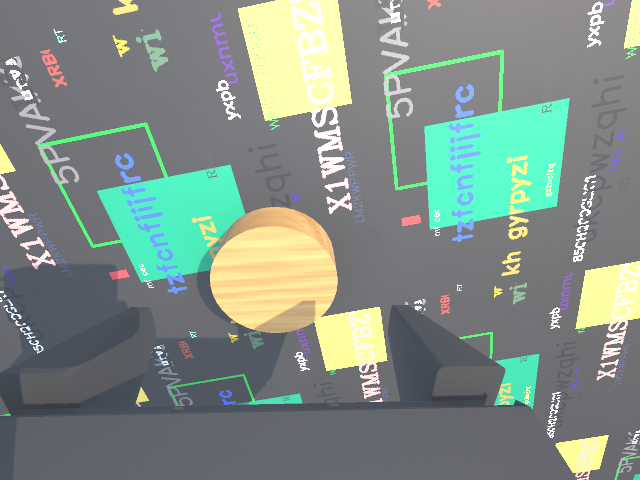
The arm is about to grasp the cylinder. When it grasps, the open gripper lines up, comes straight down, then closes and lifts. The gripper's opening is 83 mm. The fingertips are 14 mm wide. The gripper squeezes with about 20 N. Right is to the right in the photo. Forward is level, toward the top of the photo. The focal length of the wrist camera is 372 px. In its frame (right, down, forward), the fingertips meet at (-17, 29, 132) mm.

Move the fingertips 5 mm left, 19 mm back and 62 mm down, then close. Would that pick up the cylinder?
Yes

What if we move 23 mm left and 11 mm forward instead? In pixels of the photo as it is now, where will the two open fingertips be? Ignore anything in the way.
(76, 298) and (324, 296)

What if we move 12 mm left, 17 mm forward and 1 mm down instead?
(108, 281) and (358, 280)

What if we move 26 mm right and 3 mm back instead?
(229, 327) and (458, 324)

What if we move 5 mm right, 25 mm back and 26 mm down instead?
(197, 327) and (383, 325)
